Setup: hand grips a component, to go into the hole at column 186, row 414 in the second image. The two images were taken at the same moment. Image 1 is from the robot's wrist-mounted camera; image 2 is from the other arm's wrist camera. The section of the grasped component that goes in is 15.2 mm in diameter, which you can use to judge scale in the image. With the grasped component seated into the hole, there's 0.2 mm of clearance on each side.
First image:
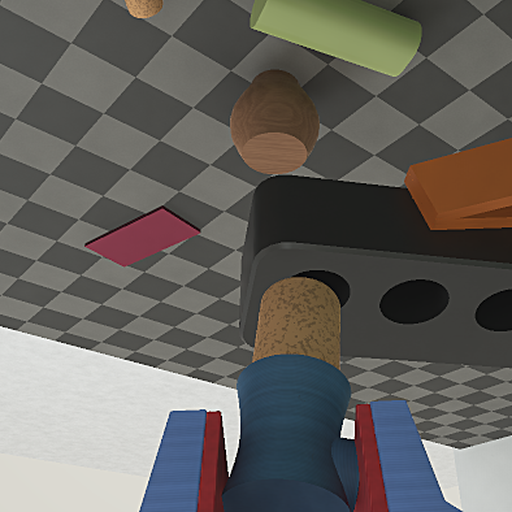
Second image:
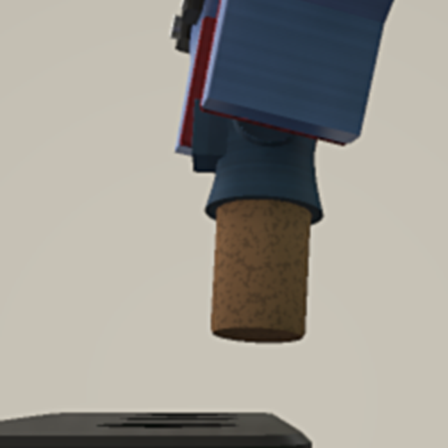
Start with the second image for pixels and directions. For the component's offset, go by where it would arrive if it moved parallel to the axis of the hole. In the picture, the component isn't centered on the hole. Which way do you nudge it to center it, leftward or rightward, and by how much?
Leftward, 11.0 mm
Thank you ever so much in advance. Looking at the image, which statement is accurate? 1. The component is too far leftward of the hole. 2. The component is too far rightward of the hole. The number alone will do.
2
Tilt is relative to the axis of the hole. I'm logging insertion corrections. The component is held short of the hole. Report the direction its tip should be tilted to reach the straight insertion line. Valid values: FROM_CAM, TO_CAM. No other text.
FROM_CAM
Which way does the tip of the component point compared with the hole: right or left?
Left
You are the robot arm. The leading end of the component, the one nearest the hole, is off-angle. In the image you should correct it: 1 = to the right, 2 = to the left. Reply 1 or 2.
1
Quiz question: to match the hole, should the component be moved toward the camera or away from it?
Toward it
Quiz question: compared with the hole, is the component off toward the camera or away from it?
Away from it
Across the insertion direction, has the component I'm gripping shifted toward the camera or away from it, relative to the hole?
It has shifted away from the camera.
